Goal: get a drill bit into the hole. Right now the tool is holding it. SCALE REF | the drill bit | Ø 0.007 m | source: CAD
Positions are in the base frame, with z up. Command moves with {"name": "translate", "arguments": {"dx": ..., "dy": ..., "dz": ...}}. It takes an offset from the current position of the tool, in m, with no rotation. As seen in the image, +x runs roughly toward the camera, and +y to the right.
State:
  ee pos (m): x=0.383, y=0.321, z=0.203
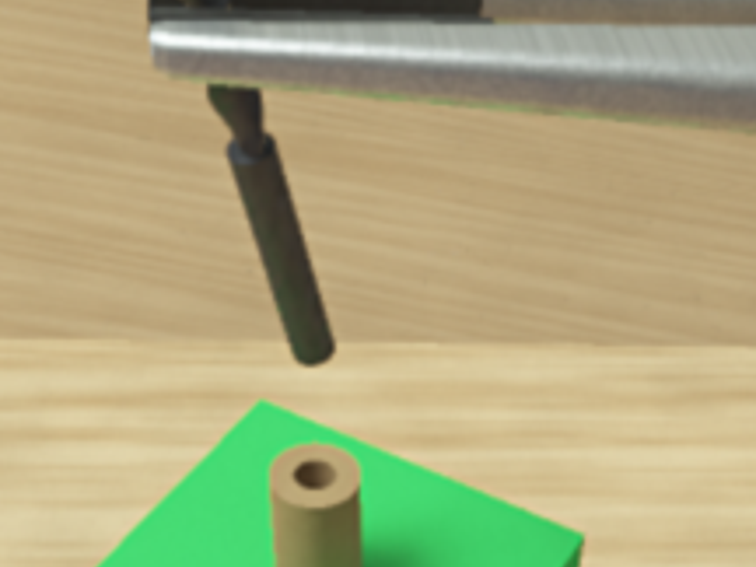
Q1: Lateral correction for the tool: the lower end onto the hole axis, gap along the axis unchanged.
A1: {"name": "translate", "arguments": {"dx": 0.000, "dy": -0.001, "dz": 0.000}}

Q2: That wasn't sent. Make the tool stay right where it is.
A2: {"name": "translate", "arguments": {"dx": 0.000, "dy": 0.000, "dz": 0.000}}
